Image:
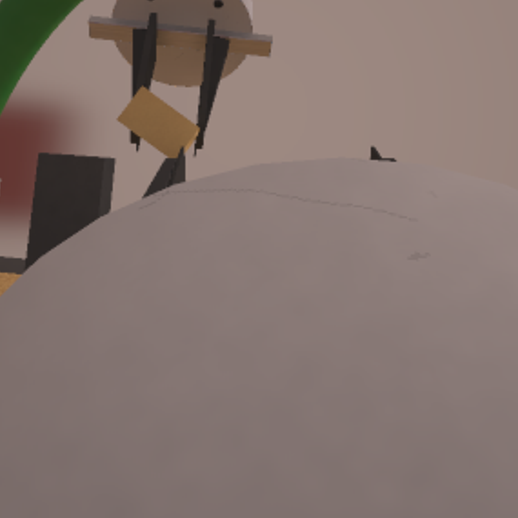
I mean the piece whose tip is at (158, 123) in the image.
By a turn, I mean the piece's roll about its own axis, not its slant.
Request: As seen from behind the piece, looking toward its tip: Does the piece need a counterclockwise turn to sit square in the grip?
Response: no

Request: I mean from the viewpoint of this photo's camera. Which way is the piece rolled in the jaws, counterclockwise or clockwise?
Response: clockwise
